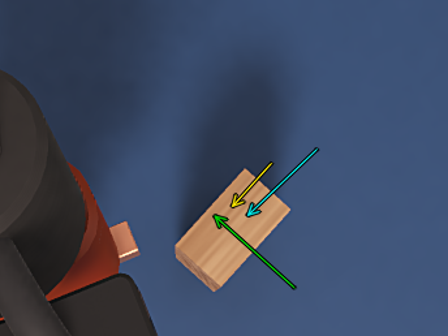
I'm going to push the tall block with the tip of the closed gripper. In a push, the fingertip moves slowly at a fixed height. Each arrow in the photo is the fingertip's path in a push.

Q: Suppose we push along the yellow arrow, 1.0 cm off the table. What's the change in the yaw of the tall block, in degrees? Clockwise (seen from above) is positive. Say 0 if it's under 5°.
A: -11
